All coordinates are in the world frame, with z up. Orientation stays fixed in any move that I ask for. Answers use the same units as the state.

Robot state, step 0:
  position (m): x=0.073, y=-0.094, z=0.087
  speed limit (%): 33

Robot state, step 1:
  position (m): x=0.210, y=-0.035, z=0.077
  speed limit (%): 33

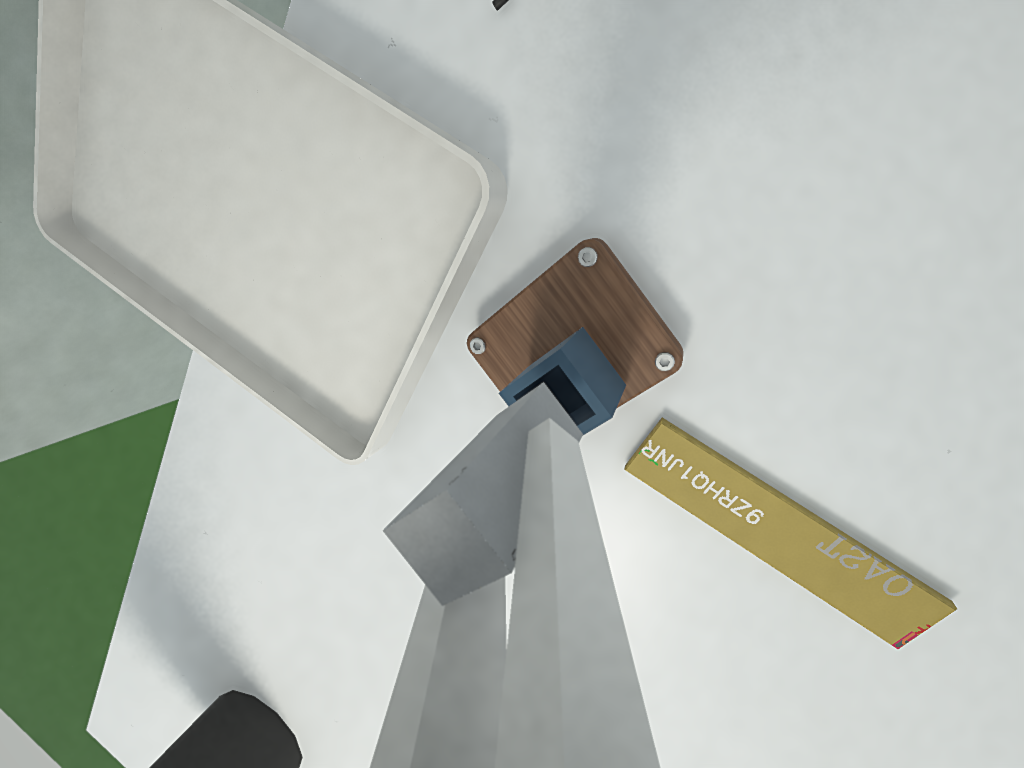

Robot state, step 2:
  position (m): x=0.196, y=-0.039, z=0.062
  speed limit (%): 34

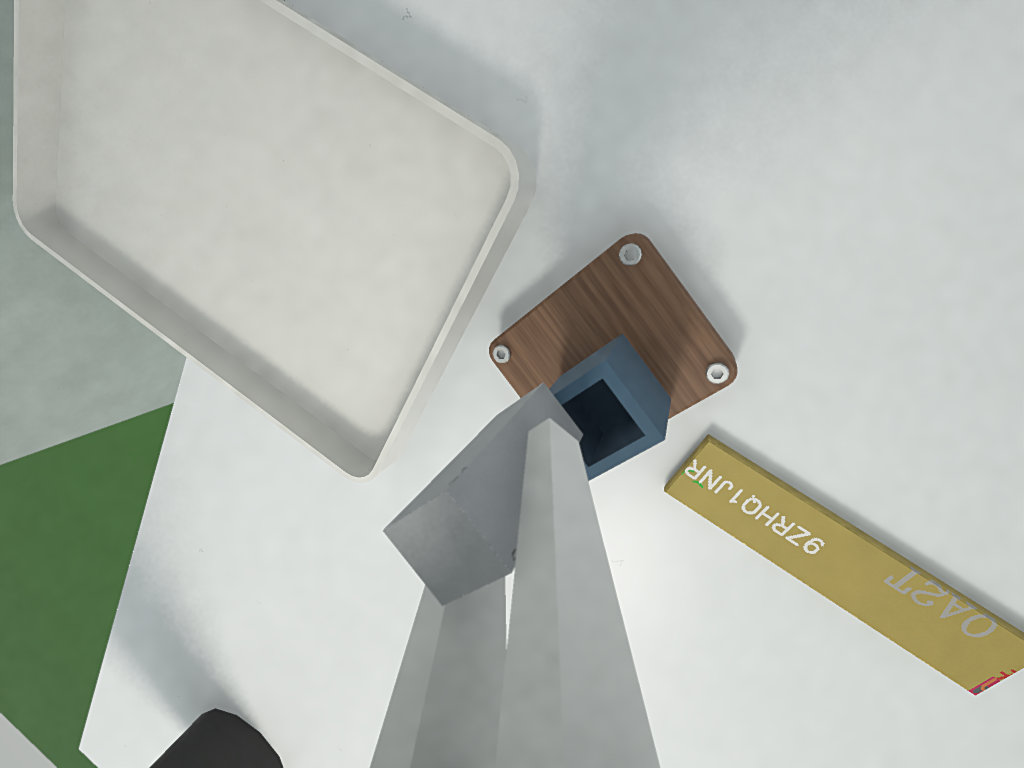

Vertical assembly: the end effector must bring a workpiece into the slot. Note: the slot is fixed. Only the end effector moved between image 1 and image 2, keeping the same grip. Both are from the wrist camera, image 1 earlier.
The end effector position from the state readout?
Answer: x=0.196, y=-0.039, z=0.062
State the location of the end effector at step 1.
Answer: x=0.210, y=-0.035, z=0.077
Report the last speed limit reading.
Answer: 34%
